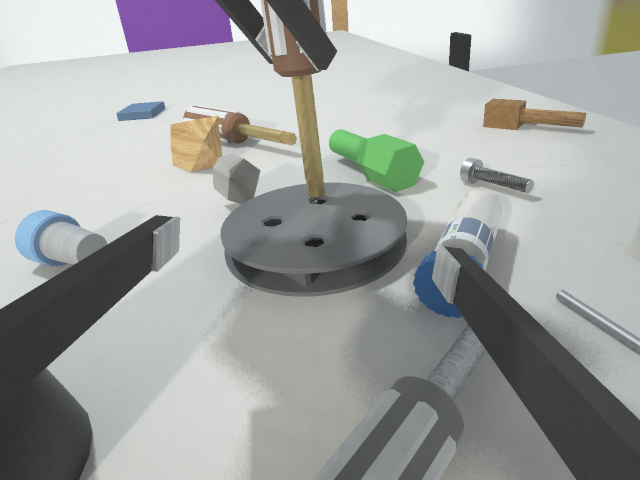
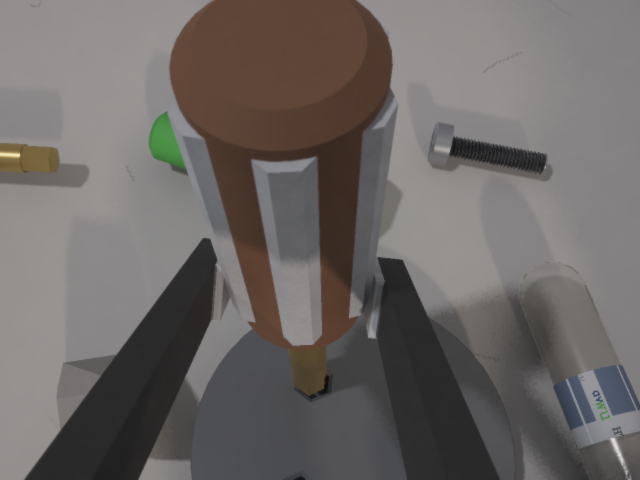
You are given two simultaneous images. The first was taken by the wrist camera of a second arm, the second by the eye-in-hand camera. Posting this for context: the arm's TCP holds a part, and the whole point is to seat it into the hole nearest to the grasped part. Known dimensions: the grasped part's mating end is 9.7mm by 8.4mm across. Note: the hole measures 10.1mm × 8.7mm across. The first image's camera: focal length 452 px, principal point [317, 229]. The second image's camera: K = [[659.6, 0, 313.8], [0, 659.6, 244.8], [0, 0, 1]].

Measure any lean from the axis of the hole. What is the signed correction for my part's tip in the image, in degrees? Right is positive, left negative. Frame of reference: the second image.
-3°
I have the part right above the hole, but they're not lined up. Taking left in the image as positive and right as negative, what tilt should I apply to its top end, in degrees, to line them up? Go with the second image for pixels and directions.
-3°
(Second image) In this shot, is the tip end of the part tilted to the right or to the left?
It's tilted to the right.
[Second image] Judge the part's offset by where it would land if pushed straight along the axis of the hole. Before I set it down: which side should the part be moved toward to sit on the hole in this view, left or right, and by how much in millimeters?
Right, 1.2 millimeters
